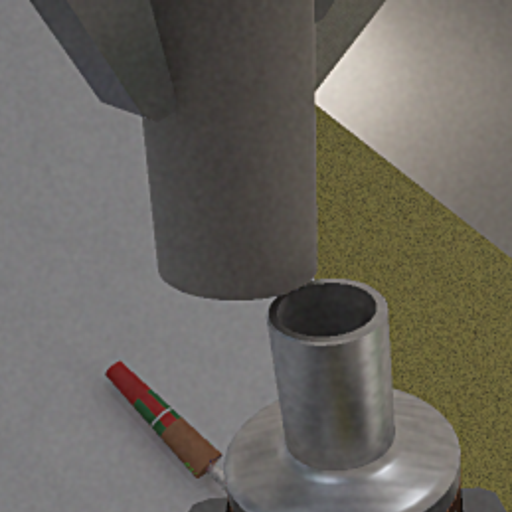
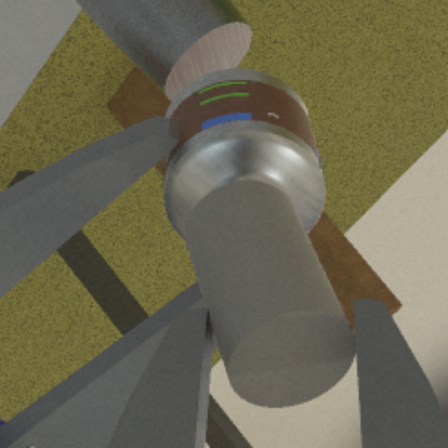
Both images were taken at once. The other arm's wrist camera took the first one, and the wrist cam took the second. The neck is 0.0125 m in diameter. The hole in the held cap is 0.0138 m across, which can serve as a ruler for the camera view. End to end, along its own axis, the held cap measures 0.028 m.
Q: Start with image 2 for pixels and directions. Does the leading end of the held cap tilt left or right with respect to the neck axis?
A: left
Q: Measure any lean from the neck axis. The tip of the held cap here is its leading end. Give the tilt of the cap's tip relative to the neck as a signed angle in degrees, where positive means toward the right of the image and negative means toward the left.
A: -9°
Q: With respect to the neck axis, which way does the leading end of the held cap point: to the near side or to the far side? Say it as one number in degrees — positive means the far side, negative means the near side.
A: 2
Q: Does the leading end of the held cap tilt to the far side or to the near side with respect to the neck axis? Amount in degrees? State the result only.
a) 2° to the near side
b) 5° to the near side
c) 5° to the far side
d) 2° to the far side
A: d
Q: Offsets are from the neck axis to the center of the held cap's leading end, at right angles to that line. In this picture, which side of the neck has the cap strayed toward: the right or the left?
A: It has strayed toward the left.
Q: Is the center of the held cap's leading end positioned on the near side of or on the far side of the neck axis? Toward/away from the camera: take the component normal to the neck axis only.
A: near side
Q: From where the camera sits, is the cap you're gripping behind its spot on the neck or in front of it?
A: In front
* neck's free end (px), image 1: (327, 308)
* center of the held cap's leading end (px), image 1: (238, 269)
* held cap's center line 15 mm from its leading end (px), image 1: (230, 123)
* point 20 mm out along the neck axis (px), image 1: (306, 116)
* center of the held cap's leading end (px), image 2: (240, 227)
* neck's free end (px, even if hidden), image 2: (256, 276)
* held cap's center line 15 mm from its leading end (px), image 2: (266, 292)
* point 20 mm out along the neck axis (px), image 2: (268, 371)
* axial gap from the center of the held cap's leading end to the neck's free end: 1 mm
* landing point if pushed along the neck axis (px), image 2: (240, 221)
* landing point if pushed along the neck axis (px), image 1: (240, 281)
